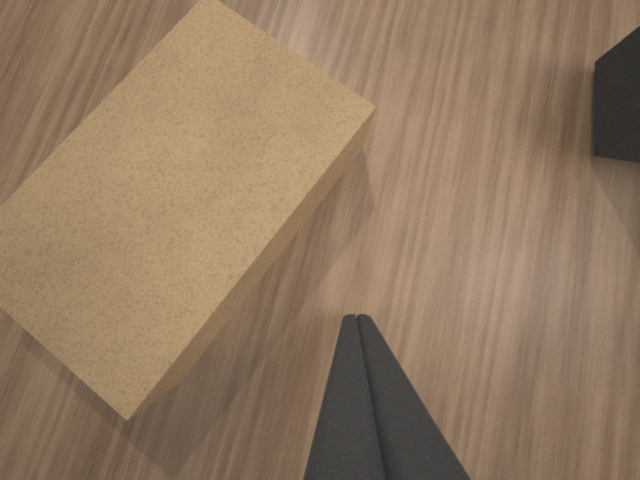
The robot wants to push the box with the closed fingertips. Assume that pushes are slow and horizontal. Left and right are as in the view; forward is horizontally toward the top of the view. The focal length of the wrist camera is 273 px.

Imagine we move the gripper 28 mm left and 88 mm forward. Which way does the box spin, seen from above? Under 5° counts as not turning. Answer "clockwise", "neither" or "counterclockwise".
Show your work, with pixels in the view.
The push goes from [356, 317] to [290, 115].
In the view, it goes mostly up.
The center of mass is at [192, 194].
The push's line passes right of the center of mass.
Pushing up, right of the center of mass, turns it counterclockwise.
Answer: counterclockwise

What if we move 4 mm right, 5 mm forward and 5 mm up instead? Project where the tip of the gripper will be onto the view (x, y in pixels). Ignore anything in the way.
[367, 305]

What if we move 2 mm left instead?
[352, 317]

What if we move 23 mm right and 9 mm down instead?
[408, 315]
